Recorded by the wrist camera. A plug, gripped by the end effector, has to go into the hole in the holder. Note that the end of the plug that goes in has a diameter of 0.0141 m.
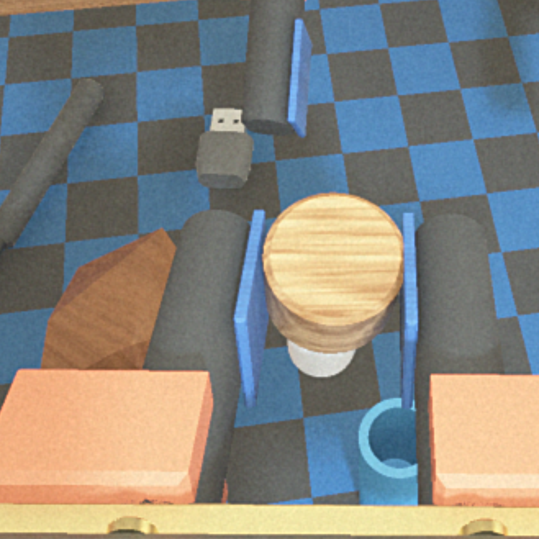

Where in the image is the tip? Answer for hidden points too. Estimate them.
(321, 344)

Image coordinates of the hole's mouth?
(399, 437)

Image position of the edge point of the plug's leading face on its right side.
(354, 345)

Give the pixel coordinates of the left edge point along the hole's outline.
(368, 437)

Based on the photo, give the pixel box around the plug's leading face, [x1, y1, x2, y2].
[288, 313, 354, 376]

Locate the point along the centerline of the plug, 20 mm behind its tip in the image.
(327, 307)

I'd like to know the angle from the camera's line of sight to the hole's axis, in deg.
18.1

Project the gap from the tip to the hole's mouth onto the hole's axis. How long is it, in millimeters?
51.9 mm

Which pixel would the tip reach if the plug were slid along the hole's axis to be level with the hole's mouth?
(331, 436)

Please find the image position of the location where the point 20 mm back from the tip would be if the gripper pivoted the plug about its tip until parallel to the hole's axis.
(316, 293)

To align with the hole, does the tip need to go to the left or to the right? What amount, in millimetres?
15.9 mm right

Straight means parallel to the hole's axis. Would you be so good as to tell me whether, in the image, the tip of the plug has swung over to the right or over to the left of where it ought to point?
It has swung 5.3° over to the left.

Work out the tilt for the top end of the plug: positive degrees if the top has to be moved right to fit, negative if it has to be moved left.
-5.3°

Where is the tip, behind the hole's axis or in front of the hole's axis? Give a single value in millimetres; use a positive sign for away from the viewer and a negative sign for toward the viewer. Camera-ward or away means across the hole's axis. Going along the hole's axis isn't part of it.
0.3

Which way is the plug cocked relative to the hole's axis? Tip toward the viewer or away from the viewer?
Away

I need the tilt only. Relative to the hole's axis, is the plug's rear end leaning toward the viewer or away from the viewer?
Toward
